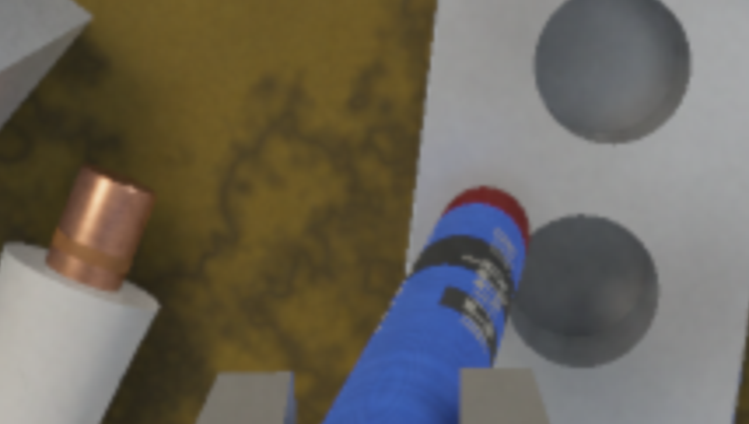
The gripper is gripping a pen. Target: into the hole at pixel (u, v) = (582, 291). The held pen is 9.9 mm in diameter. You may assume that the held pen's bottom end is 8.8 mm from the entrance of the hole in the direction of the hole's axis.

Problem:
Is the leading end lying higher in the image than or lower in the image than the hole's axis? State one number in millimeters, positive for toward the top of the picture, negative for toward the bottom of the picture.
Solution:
7.6

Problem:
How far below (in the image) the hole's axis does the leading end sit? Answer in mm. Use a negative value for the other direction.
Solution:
-7.6

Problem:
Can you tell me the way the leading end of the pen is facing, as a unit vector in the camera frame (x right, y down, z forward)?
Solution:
[0.07, -0.26, 0.96]

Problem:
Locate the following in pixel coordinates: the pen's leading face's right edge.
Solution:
(521, 231)

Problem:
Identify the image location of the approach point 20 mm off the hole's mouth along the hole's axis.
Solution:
(587, 315)

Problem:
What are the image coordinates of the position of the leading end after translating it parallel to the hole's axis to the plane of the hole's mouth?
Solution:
(486, 223)

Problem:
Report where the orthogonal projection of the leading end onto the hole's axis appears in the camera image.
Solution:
(584, 301)

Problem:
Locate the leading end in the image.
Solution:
(485, 230)

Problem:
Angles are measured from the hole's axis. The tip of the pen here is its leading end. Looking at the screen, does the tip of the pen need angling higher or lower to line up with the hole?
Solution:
Lower

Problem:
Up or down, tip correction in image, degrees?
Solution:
Down 3°

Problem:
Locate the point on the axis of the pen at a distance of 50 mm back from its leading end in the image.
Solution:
(448, 318)
